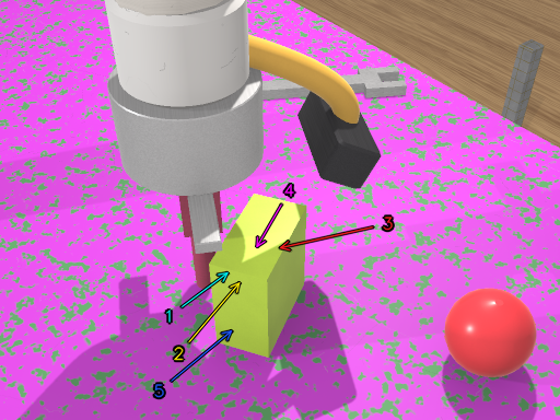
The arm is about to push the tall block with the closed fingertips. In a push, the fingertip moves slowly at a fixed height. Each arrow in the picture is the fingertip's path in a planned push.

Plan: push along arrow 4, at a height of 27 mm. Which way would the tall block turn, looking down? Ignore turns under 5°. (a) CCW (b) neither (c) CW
a
